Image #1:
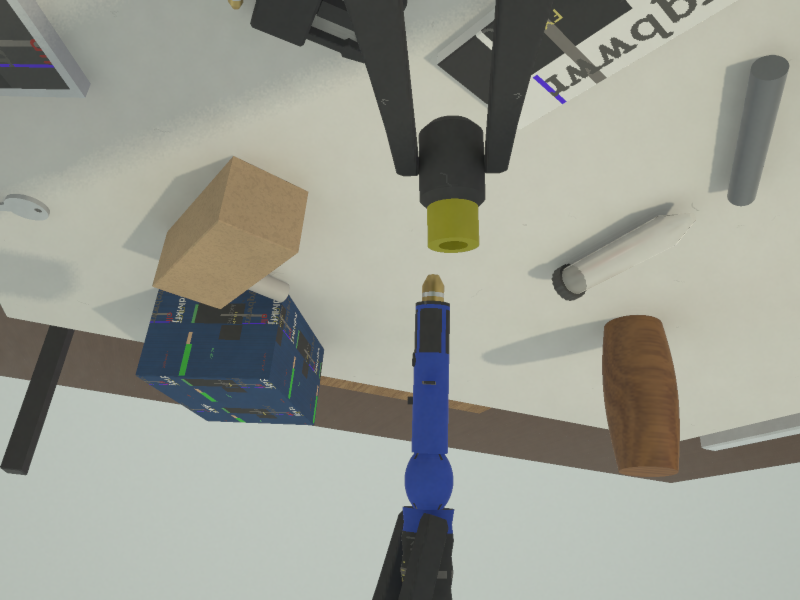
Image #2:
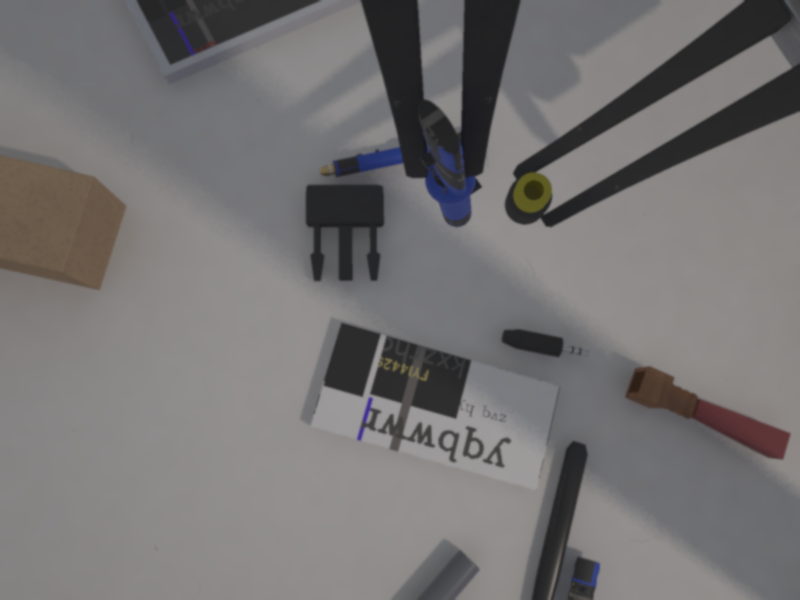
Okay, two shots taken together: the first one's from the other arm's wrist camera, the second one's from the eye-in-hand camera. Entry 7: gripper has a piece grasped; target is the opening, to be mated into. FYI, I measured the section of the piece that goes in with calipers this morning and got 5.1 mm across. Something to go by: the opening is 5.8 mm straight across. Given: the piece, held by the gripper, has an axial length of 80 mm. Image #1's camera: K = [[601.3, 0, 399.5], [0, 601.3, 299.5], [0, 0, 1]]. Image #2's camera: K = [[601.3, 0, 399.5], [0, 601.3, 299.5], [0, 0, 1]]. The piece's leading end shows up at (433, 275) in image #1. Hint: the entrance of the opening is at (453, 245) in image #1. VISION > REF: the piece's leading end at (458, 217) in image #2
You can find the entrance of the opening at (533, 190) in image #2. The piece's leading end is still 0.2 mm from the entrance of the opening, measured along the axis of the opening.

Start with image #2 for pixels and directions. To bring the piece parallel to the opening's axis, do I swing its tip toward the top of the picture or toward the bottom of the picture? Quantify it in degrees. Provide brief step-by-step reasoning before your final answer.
Tip at (458, 217)
50 mm back along its center line: (449, 174)
If it were straight, that would be at (457, 180)
The difference has a component of 5.9 px toward the top of the picture
At about 4.88 px/mm, that's 5.9 / 4.88 = 1.2 mm
Its rear end leans asin(1.2 / 50) = 1° that way, so its tip points toward the bottom of the picture
Final answer: up, 1°
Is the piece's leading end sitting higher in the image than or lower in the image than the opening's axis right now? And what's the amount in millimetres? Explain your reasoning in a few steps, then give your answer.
Tip at (458, 217), opening at (533, 190)
Gap along the axis ≈ 0.2 mm
Pushed straight in, it lands at (458, 217)
Its miss has a component of 25.8 px toward the bottom of the picture
Scale that way ≈ 3.5 px/mm
Offset = 25.8 / 3.5 = 7.4 mm
Final answer: lower, 7.4 mm
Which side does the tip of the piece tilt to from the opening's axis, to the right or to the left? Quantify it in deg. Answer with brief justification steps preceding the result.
Tip at (458, 217)
50 mm back along its center line: (449, 174)
If it were straight, that would be at (457, 180)
The difference has a component of 8.0 px to the left
At about 4.92 px/mm, that's 8.0 / 4.92 = 1.6 mm
Its rear end leans asin(1.6 / 50) = 2° that way, so its tip points to the right
Final answer: right, 2°
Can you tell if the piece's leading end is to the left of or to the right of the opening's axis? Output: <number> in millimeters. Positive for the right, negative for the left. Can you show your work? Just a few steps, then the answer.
Tip at (458, 217), opening at (533, 190)
Gap along the axis ≈ 0.2 mm
Pushed straight in, it lands at (458, 217)
Its miss has a component of 75.8 px to the left
Scale that way ≈ 3.54 px/mm
Offset = 75.8 / 3.54 = 21.4 mm
Final answer: -21.4
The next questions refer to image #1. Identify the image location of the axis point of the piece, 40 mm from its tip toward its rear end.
(429, 453)
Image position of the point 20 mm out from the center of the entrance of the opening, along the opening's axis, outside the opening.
(455, 347)
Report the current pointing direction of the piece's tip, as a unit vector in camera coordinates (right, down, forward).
[0.03, -0.98, 0.19]
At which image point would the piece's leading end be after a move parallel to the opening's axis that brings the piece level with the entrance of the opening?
(433, 274)
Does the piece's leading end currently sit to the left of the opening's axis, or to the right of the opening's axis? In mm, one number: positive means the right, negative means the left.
-4.3
